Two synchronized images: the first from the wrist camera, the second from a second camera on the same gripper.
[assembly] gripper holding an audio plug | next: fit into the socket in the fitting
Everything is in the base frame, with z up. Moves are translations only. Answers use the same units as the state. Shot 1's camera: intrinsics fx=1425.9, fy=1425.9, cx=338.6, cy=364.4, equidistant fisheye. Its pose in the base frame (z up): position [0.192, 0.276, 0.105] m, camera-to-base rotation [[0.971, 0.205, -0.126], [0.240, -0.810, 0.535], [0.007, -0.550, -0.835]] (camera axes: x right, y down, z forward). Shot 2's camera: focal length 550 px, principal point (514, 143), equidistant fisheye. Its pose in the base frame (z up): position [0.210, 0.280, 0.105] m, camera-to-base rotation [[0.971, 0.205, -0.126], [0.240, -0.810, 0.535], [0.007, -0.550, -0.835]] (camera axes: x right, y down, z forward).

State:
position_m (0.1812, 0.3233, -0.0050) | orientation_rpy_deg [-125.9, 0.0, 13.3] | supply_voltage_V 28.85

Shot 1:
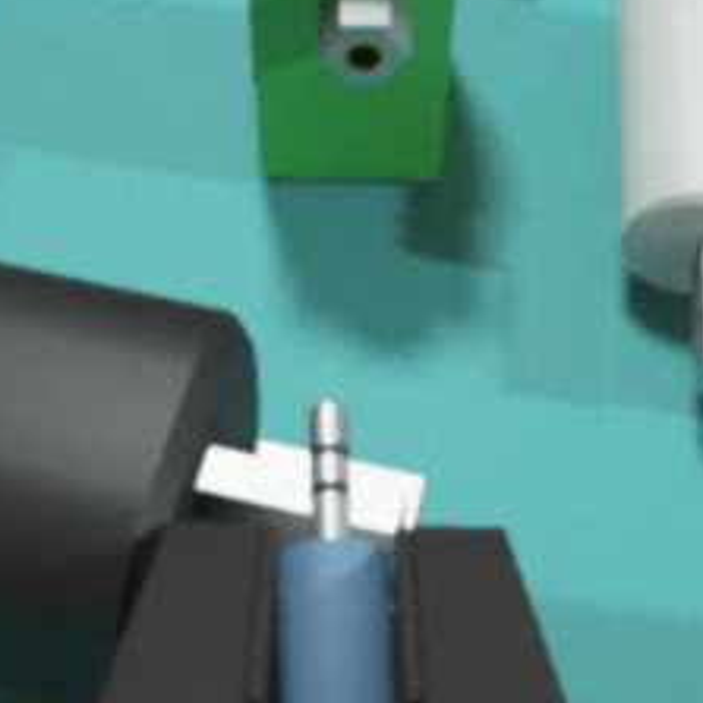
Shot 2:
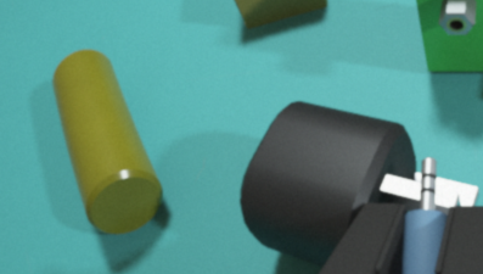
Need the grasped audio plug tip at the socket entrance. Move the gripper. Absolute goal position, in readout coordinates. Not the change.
(0.1744, 0.3654, -0.0045)

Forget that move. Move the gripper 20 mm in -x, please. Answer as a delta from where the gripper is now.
(-0.0200, 0.0000, 0.0000)
